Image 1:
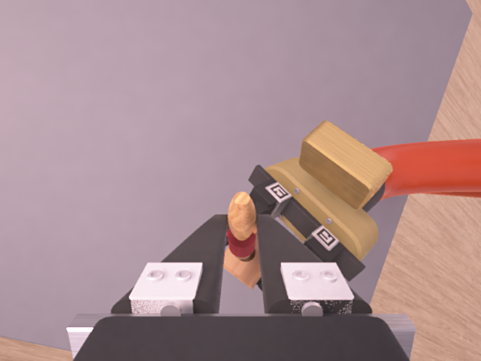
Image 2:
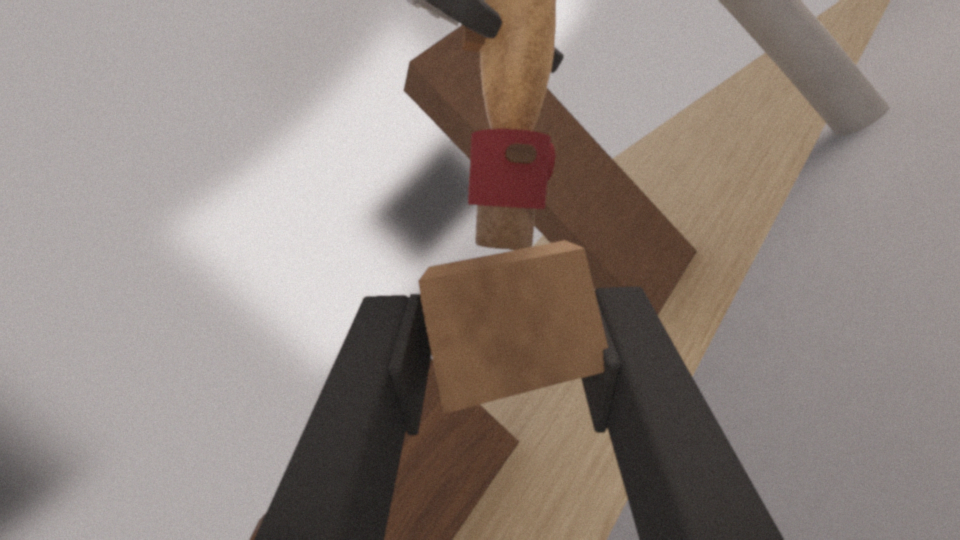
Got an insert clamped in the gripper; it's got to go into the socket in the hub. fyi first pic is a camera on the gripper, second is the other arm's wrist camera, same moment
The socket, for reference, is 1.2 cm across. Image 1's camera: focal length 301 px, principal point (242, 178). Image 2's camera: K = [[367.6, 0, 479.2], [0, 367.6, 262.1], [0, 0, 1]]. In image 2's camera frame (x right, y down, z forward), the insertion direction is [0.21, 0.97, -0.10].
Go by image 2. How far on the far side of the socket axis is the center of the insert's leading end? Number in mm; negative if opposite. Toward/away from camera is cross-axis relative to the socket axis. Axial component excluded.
+1.5

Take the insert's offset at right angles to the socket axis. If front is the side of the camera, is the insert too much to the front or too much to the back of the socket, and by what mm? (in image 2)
Too much to the back, 1.5 mm.

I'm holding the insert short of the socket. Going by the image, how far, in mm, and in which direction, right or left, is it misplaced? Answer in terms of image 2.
1.9 mm, right

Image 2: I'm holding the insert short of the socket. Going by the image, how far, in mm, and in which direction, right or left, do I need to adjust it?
1.9 mm, left

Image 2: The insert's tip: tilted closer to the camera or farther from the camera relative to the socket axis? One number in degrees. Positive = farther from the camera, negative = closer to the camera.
+14.1

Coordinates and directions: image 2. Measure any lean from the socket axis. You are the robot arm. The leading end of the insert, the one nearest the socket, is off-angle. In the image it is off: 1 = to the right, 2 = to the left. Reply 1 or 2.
2

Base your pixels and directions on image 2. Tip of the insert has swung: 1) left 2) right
1

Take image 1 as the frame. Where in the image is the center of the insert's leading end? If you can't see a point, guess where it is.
(241, 250)

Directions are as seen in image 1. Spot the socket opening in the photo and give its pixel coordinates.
(245, 251)

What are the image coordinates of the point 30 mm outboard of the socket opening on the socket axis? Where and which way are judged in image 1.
(246, 249)

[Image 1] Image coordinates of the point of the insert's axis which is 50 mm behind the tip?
(241, 206)

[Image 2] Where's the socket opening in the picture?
(497, 262)

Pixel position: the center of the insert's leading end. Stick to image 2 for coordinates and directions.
(503, 246)

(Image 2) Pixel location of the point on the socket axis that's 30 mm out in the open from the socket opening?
(466, 120)

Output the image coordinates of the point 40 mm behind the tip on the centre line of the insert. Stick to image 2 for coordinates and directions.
(518, 31)

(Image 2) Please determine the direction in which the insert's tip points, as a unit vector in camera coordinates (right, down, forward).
[-0.06, 0.99, 0.16]

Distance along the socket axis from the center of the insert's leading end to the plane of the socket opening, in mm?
3.0 mm

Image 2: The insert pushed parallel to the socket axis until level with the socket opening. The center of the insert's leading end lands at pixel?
(506, 260)

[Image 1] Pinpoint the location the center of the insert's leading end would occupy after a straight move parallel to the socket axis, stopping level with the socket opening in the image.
(241, 250)

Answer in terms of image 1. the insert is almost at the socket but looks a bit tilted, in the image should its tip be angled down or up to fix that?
its tip should be angled up.

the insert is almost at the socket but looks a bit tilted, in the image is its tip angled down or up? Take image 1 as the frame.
its tip is angled down.
